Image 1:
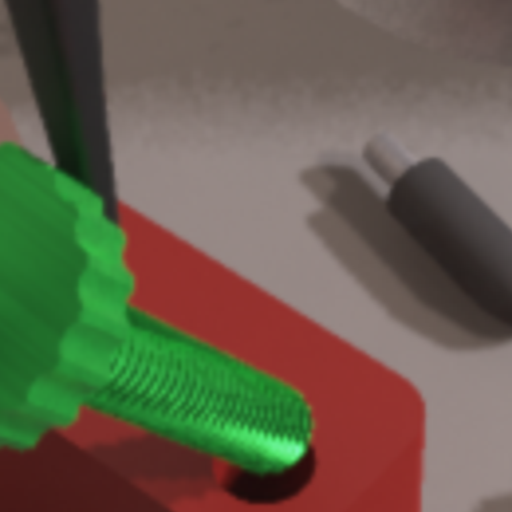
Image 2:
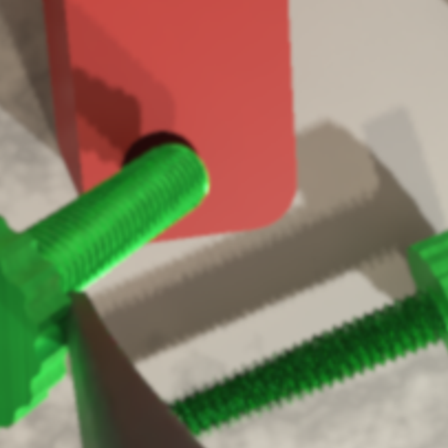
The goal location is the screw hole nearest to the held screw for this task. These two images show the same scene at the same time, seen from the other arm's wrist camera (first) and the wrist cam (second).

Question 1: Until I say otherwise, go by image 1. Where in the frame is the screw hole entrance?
(264, 462)
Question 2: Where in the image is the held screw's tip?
(271, 428)
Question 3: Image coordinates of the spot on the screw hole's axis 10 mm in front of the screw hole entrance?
(261, 405)
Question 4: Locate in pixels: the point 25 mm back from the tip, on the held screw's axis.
(164, 381)
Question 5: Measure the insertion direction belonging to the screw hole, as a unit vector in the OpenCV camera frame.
[-0.05, 0.62, 0.78]
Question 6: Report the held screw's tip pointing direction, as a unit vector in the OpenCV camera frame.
[0.31, 0.20, 0.93]
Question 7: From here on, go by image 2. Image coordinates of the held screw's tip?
(175, 177)
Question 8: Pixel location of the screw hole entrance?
(160, 169)
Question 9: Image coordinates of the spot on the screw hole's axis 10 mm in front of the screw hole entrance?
(173, 188)
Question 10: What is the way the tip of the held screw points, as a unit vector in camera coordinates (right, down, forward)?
[0.57, -0.33, 0.76]
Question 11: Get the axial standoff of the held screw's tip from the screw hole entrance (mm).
4.9
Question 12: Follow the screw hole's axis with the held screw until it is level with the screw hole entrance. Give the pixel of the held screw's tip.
(169, 168)
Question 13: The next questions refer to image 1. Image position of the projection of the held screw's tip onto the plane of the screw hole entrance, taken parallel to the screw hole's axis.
(273, 455)
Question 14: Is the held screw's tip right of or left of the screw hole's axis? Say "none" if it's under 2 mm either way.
none
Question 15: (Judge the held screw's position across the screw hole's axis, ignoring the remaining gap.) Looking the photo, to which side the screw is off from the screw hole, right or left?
Right
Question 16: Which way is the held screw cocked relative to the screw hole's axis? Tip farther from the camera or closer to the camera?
Farther
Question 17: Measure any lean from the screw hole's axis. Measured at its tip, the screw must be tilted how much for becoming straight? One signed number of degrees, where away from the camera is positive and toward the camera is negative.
-25°
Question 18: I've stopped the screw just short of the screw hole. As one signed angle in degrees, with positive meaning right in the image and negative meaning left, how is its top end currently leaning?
-23°
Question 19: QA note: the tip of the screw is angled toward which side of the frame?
Right
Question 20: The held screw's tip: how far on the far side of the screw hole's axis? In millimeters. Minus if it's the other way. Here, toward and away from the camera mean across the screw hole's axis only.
0.9
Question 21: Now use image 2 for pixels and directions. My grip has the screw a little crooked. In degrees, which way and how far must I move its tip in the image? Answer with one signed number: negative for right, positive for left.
33°
